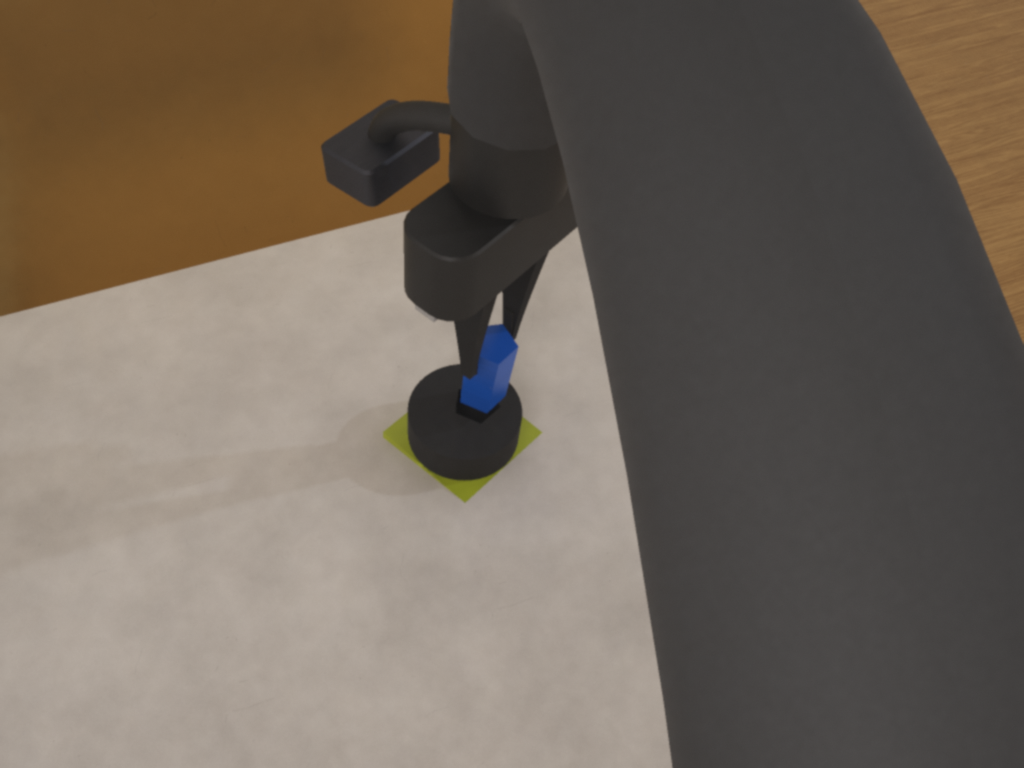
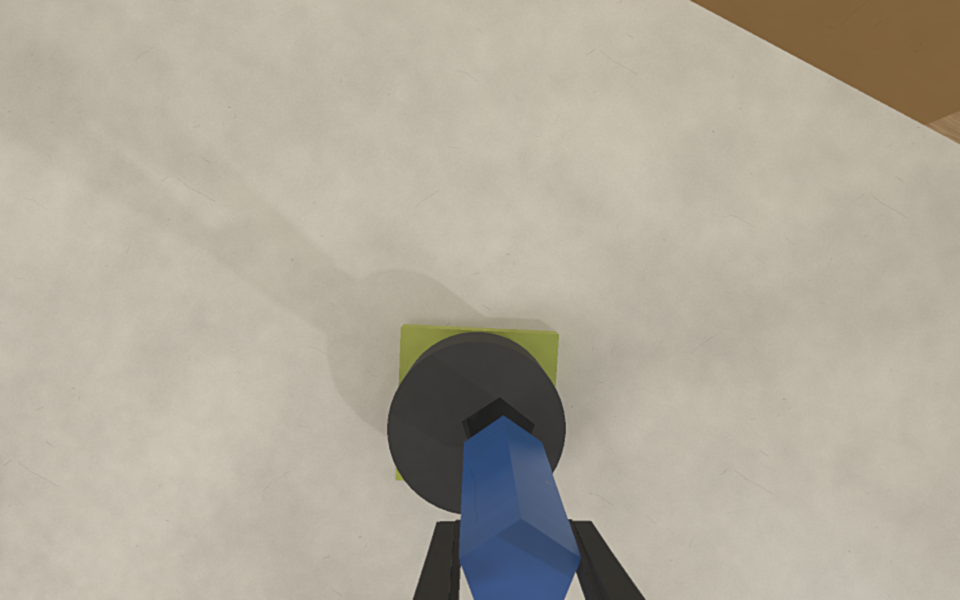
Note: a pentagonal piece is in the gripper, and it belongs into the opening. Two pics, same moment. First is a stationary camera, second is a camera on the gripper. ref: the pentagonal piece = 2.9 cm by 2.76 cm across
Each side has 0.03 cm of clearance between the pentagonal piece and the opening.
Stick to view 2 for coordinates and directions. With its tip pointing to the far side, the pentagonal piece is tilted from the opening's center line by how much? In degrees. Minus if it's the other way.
-4
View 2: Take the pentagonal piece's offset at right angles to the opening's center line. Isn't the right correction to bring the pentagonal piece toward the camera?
Yes
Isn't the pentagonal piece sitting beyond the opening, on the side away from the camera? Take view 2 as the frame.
Yes
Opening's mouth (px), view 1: [476, 403]
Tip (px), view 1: [481, 392]
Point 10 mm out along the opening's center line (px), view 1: [477, 394]
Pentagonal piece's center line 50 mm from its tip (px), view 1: [491, 347]
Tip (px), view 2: [502, 454]
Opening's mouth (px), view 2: [497, 434]
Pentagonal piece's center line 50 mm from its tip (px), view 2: [517, 561]
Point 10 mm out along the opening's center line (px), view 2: [499, 445]
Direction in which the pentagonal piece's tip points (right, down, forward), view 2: [-0.02, -0.15, 0.99]
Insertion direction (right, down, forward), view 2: [-0.01, -0.07, 1.00]
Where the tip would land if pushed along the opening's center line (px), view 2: [500, 439]
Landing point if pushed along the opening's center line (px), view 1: [480, 404]
